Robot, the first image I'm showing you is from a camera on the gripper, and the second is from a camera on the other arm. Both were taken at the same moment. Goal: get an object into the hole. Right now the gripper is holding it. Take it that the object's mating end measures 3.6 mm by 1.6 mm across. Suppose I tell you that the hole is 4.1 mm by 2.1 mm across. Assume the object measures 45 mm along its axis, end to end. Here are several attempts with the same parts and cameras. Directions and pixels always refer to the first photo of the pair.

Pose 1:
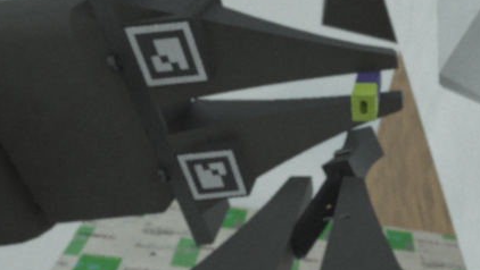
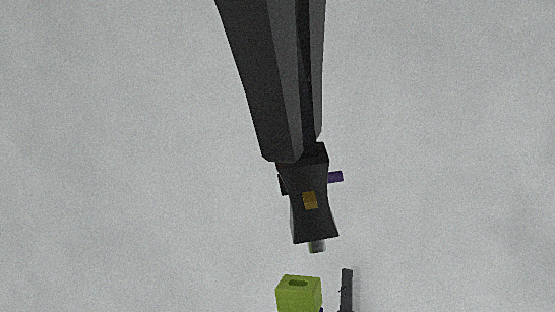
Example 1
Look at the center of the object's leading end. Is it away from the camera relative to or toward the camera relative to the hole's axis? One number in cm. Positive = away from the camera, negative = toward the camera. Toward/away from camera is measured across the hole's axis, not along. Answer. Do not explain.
+0.32

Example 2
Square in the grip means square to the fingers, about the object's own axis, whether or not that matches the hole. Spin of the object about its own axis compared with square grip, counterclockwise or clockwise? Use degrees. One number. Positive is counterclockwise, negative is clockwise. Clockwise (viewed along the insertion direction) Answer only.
+22

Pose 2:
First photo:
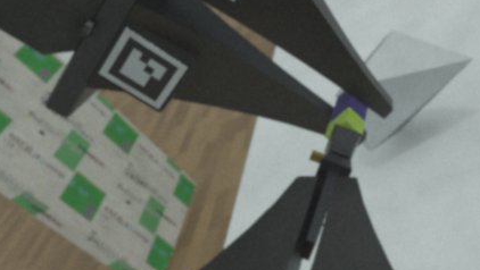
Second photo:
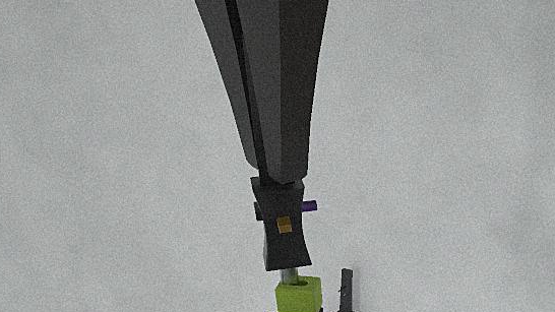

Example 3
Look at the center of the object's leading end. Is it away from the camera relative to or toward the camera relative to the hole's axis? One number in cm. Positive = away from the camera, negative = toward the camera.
-0.15

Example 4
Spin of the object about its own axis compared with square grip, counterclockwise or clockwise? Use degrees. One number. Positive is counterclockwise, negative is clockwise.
-22

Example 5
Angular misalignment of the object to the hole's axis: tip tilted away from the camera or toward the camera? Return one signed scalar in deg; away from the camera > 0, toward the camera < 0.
+1
